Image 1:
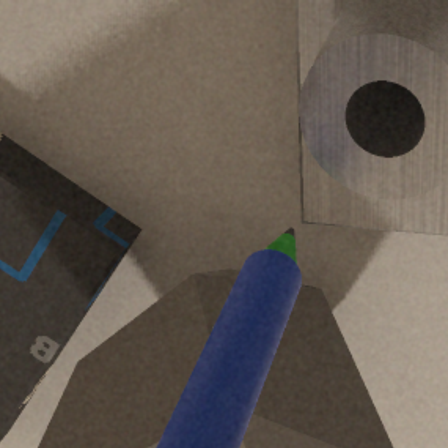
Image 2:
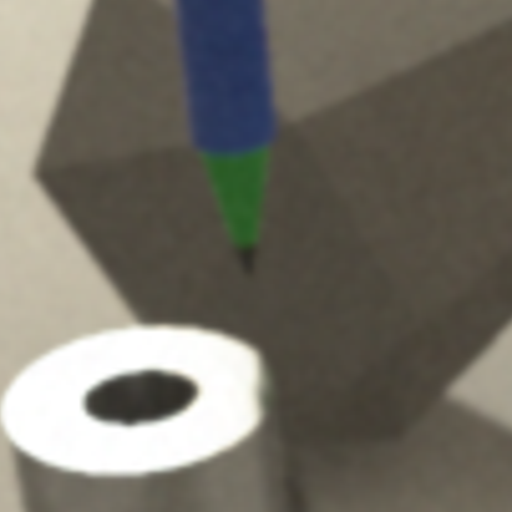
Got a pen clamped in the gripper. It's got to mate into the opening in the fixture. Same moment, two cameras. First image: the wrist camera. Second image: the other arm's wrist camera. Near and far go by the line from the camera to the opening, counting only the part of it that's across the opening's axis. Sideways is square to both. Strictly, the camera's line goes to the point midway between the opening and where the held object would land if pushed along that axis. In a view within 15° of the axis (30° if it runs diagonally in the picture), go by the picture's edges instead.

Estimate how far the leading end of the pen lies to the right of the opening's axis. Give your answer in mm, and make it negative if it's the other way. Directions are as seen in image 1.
-6.3
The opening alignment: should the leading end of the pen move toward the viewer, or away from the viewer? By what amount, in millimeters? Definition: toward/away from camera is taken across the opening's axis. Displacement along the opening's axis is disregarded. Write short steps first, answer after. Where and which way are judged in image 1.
Image 1: leading end at (291, 230), opening at (385, 119)
Image 2: leading end at (248, 273), opening at (140, 397)
Let g be the gap along the axis, d the offset away from image 1's camera, and s the offset to the right in image 1
s ≈ -6.3 mm
In image 1 it looks 18.9 mm out along the axis: 0.38 g + 0.92 d + 0.04 s = 18.9
In image 2 it looks 10.0 mm out along the axis: 0.87 g + 0.48 d + 0.13 s = 10.0
Solving: g = 1.2 mm, d = 20.3 mm
So: 20.3 mm toward
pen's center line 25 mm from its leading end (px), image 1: (253, 318)
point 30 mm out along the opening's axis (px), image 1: (352, 215)
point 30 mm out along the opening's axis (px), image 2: (95, 71)
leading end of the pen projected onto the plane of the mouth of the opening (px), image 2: (249, 283)
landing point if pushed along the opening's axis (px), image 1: (293, 226)
